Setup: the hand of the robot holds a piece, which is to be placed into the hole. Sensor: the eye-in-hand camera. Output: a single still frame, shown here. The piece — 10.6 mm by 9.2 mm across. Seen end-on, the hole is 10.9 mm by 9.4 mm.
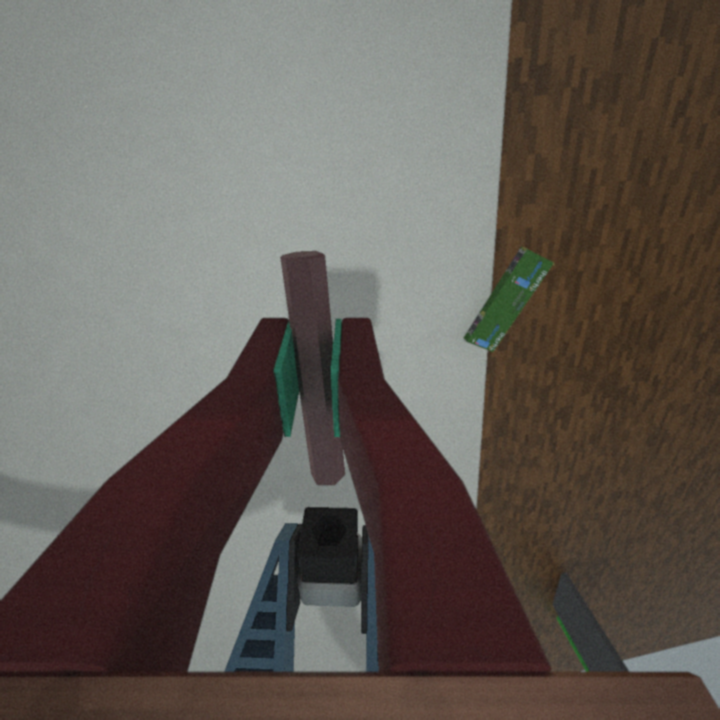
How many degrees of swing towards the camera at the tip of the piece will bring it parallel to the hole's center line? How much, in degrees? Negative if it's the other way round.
-10.5
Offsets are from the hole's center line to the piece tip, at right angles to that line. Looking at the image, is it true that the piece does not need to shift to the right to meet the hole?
Yes
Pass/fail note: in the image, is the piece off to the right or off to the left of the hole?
Off to the right
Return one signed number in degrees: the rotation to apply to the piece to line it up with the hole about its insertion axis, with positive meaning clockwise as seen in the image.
-3.8
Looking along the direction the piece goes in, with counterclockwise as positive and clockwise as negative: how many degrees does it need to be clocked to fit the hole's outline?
3.8°
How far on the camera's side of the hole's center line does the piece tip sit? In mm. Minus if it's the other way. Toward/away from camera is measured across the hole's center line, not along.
-9
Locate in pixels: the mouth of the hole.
(329, 530)
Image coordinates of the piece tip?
(328, 475)
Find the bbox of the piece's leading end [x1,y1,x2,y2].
[313, 465, 342, 485]
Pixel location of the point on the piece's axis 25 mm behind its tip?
(320, 405)
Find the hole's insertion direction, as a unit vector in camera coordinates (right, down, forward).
[0.00, 0.82, 0.57]
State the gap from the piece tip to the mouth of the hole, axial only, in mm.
14
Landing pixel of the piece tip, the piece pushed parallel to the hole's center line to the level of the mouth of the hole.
(330, 502)
